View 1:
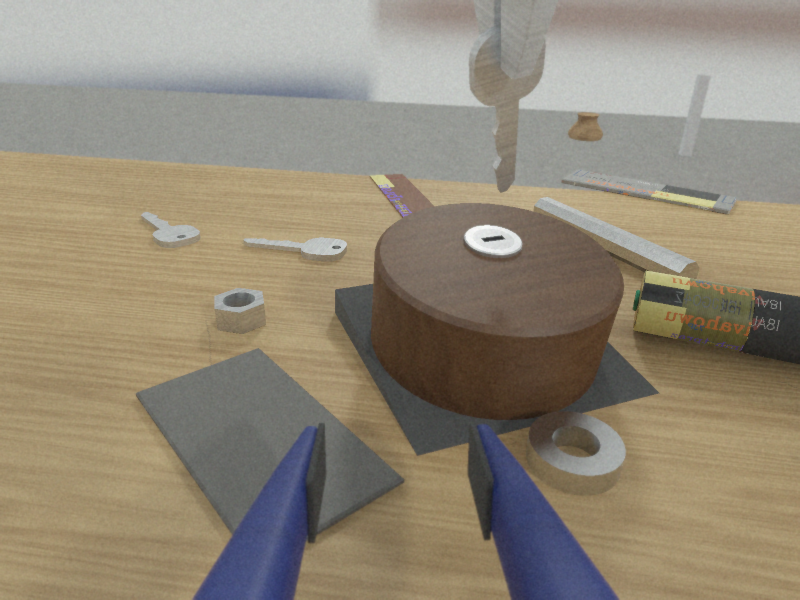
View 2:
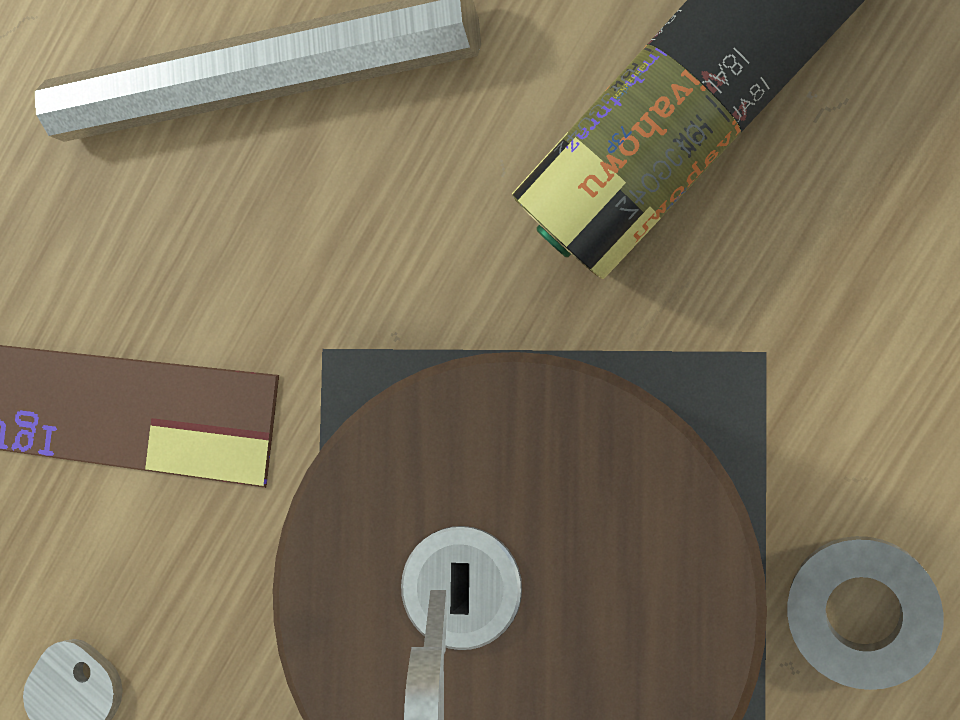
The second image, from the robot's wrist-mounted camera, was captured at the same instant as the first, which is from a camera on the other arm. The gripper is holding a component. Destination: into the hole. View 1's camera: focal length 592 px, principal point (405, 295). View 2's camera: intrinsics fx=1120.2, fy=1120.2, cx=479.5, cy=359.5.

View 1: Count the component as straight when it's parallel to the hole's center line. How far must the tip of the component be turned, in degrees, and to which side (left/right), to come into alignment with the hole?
6.1 degrees, left
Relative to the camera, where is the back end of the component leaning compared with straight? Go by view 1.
Toward the camera
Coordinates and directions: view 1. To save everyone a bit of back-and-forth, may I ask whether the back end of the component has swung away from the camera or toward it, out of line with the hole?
Toward
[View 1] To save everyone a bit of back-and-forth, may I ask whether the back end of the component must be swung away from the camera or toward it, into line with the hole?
Away
